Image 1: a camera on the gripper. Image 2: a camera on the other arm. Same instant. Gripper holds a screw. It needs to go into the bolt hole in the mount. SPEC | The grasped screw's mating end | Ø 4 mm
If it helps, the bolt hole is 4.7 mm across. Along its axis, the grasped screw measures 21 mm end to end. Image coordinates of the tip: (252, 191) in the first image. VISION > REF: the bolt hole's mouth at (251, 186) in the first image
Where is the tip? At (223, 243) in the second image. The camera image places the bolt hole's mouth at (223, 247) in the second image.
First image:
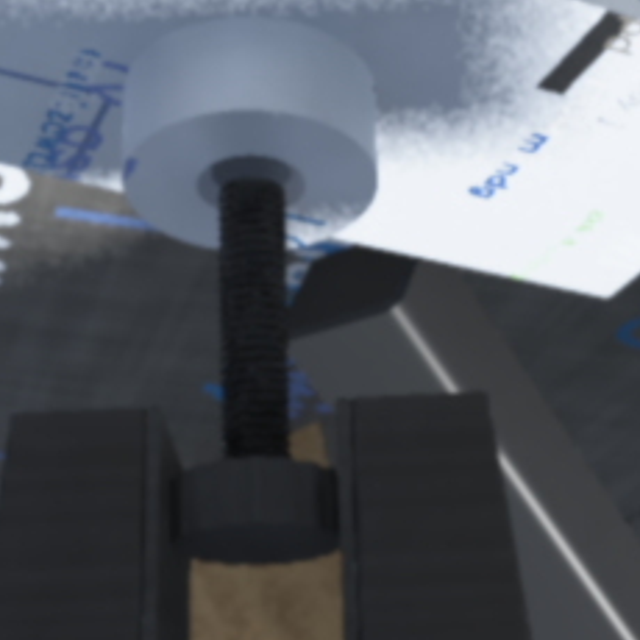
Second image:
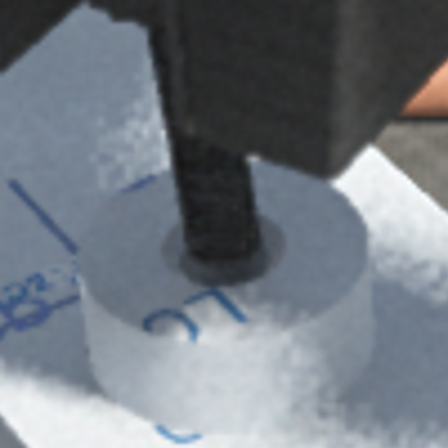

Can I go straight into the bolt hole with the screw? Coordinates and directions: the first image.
Not yet. Swing the screw's tail end 5.3° to the near side, pivoting on its tip. Then push it straight in.

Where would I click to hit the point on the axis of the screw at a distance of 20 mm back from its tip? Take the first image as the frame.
(257, 522)

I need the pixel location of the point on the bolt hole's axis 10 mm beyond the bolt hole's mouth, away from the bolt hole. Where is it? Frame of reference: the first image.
(252, 338)

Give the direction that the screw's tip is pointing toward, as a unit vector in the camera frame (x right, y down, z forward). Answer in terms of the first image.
[-0.04, -0.95, 0.30]

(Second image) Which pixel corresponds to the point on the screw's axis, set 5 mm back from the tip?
(211, 170)

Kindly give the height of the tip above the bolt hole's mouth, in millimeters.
0.3 mm

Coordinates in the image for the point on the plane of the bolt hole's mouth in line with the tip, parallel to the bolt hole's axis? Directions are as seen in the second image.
(224, 248)

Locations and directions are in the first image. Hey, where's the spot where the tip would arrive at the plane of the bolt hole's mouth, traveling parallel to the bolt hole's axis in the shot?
(251, 186)
